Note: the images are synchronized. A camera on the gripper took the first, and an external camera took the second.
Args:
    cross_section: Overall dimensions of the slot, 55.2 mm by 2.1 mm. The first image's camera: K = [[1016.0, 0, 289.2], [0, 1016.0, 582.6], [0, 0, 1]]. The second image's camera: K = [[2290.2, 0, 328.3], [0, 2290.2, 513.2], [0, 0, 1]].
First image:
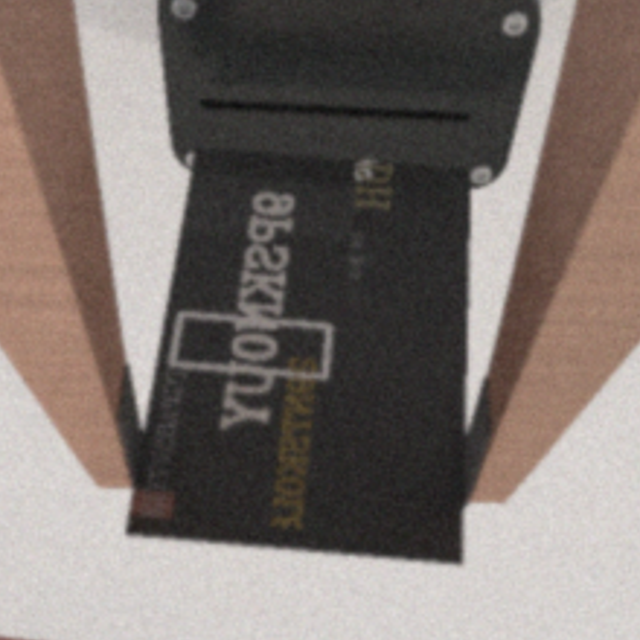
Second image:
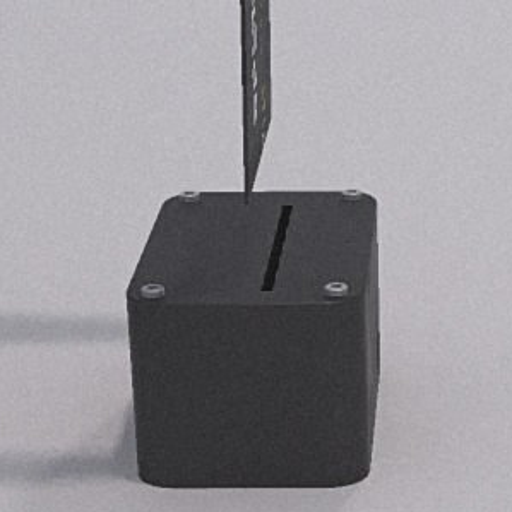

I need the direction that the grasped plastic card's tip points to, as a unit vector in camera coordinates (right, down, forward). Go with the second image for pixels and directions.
[0.00, 0.89, 0.45]
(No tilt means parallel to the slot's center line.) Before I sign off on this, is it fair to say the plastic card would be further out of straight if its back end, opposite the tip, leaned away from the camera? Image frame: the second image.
No
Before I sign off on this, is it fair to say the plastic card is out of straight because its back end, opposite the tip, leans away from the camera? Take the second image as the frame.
No
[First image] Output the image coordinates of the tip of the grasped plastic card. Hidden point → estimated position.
(333, 159)
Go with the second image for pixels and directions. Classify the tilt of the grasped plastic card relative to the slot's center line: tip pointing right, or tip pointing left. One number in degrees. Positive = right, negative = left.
-1
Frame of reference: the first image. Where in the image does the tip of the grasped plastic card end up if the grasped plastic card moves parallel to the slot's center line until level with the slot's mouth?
(336, 97)
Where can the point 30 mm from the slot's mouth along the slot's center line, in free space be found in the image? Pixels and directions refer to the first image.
(328, 217)
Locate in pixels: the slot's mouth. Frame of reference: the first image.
(334, 111)
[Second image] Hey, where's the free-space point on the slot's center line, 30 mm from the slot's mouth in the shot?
(272, 97)
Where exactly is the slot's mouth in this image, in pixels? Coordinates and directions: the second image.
(277, 245)
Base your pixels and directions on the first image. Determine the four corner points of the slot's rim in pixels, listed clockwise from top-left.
(201, 99), (468, 113), (466, 122), (202, 108)
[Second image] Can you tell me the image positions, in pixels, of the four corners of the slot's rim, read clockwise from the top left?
(282, 205), (292, 205), (272, 289), (261, 289)
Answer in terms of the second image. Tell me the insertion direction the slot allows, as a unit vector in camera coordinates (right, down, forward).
[0.03, 0.91, 0.41]
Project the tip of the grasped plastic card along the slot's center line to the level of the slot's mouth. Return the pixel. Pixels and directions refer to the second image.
(262, 245)
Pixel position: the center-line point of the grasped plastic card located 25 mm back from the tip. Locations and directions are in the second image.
(256, 33)
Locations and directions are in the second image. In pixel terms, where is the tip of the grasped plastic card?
(258, 158)
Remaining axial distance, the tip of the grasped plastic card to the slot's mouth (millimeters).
17.7 mm
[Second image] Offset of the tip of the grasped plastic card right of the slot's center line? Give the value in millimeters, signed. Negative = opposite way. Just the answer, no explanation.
-3.1
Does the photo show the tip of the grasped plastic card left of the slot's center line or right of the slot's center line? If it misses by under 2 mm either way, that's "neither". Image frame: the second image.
Left
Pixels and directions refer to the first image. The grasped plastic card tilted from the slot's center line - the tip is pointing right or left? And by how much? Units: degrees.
Right, 2°
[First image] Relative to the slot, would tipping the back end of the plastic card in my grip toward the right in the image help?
Yes
